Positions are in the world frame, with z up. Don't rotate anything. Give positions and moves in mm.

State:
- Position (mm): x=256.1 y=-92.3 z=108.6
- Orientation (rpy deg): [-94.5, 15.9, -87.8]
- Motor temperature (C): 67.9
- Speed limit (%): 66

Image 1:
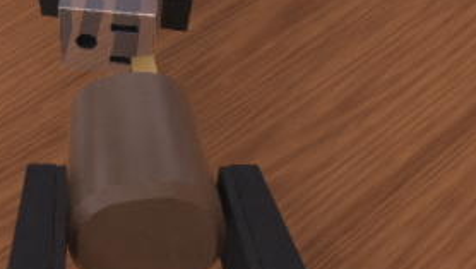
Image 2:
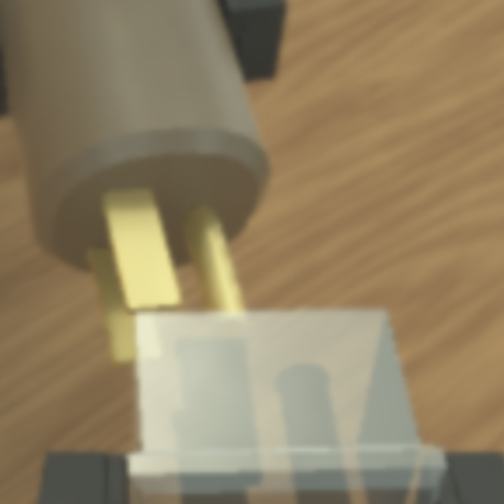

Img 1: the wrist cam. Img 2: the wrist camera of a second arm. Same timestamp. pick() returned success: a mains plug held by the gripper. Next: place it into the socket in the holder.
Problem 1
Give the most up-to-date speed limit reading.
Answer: 66%
